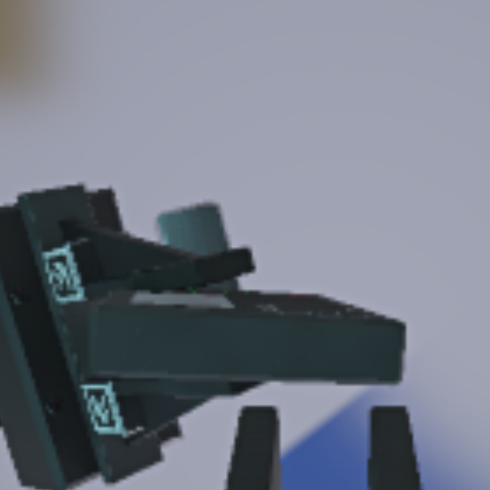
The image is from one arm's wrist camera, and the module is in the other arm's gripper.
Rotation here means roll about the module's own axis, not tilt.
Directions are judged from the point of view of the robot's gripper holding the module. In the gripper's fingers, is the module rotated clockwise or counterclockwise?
counterclockwise

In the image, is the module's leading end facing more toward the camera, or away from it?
toward
